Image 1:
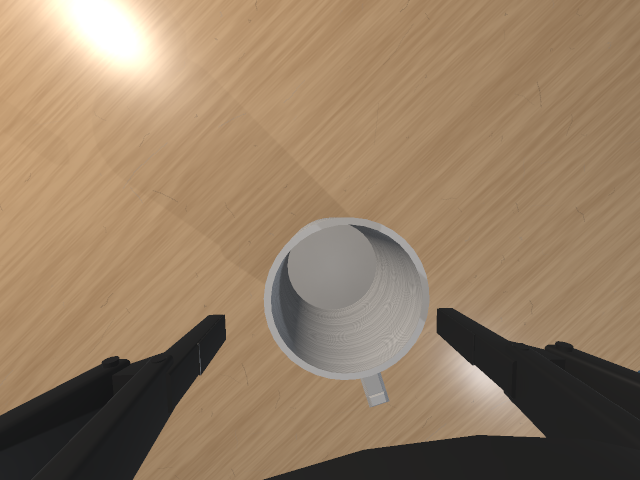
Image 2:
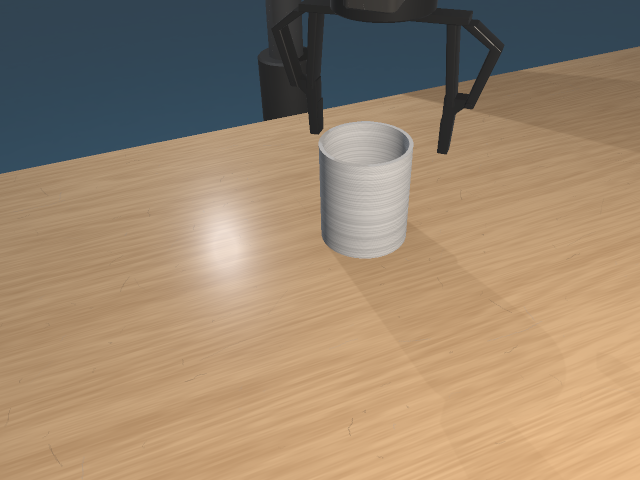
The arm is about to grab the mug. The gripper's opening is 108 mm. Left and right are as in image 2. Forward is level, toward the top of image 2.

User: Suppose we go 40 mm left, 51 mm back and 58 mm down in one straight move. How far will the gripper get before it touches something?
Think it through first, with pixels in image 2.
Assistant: Path of the gripper's tip: (377, 140) to (334, 228)
Height above the table: 94 mm to 36 mm
Nothing is in the way.
Answer: All the way
